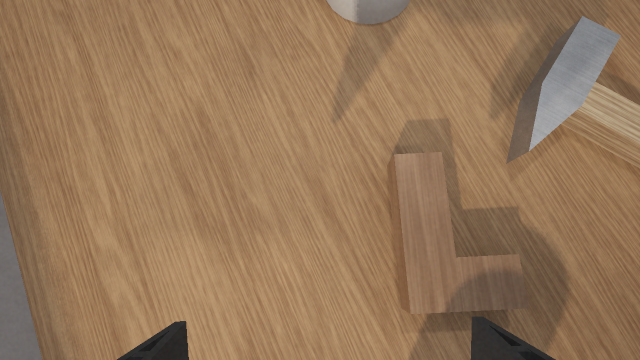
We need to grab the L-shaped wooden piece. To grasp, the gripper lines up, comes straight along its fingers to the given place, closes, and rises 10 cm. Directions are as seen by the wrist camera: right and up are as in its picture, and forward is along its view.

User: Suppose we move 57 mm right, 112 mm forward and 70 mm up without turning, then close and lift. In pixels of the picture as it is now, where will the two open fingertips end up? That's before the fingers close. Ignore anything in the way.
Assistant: (336, 160) and (482, 157)

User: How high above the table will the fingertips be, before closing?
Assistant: 11 mm

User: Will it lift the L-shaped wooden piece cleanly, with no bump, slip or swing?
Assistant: Yes
